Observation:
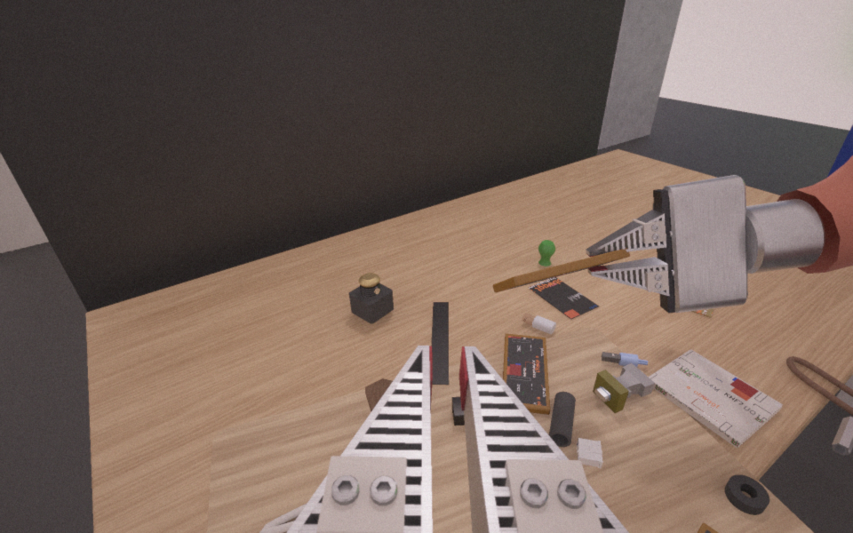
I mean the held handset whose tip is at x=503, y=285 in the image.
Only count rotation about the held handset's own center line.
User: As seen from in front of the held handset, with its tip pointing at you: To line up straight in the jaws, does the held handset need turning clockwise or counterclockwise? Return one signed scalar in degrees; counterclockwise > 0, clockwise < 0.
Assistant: -20
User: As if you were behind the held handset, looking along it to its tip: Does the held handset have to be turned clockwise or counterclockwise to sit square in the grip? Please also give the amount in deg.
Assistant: counterclockwise, 20°
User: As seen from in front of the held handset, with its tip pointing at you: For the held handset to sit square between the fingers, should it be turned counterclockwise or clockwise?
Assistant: clockwise
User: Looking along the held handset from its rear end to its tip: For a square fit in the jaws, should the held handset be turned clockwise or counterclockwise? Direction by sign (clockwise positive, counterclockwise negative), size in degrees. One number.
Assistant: -20
